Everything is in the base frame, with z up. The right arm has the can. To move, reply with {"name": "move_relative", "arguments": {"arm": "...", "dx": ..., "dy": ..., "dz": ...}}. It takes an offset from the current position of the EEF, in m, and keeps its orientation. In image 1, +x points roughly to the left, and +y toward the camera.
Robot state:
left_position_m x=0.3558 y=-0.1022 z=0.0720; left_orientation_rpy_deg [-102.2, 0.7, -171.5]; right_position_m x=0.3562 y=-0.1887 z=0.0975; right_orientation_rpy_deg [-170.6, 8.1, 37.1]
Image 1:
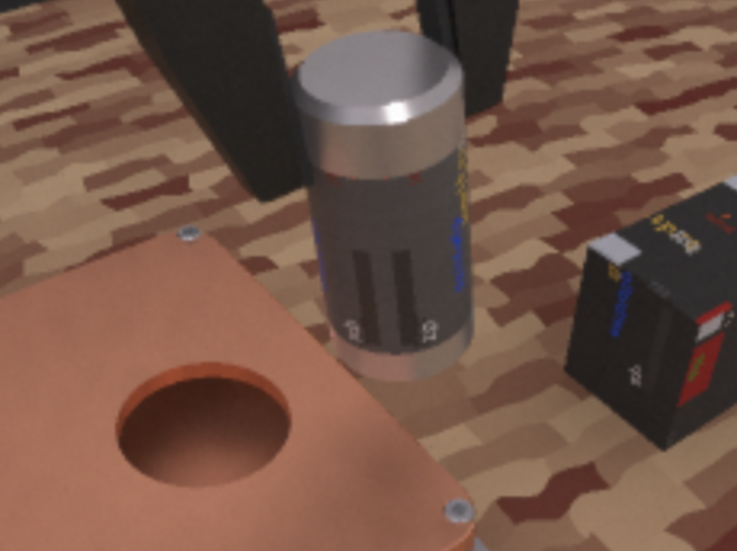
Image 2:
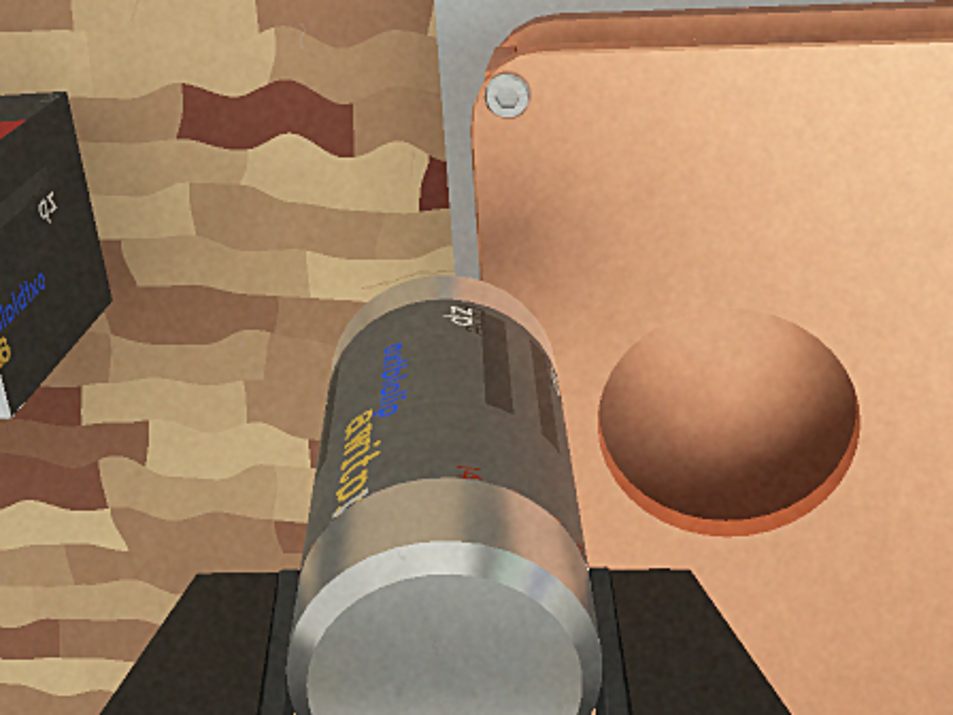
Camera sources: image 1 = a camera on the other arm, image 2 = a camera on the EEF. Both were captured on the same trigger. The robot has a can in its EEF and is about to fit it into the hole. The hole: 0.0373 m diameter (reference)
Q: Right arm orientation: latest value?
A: [-170.6, 8.1, 37.1]
